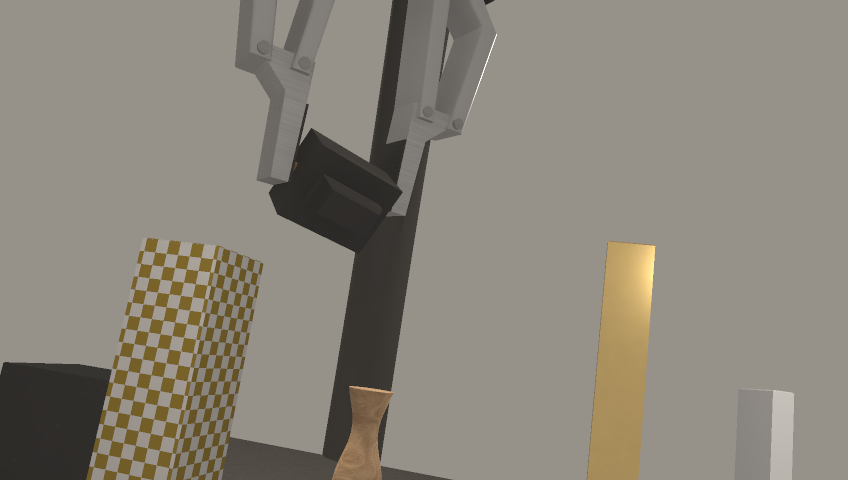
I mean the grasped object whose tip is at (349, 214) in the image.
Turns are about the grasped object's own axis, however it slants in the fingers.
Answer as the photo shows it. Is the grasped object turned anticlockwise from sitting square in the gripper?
No

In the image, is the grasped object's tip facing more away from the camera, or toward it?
Toward

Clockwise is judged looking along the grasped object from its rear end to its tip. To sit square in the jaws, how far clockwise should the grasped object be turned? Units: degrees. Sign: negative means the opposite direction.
12

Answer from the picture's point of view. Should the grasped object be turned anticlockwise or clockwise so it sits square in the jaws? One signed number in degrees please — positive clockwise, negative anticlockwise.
-12

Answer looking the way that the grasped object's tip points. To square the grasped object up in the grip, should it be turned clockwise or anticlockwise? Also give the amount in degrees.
Clockwise, 12°
